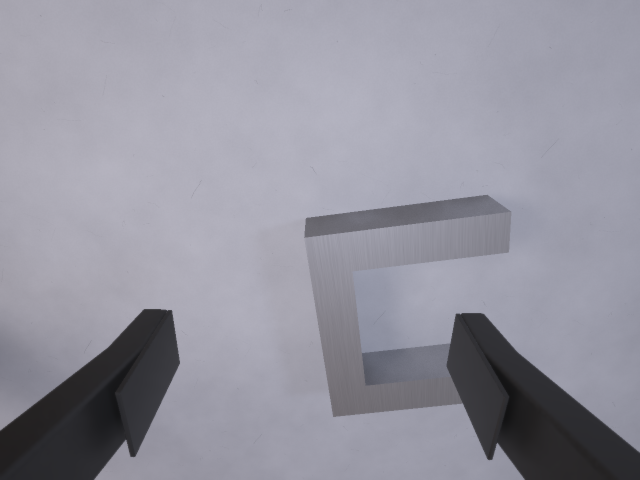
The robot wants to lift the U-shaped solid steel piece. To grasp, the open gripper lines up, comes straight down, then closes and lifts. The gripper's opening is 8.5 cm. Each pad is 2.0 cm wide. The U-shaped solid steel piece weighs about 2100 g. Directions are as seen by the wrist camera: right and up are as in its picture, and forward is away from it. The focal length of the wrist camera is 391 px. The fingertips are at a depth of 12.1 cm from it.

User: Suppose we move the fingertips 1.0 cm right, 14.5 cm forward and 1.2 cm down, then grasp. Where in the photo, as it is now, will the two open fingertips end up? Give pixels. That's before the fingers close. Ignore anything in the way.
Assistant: [270, 302] and [394, 304]

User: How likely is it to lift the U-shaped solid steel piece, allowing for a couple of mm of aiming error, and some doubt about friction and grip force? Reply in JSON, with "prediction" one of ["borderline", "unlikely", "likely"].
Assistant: {"prediction": "borderline"}
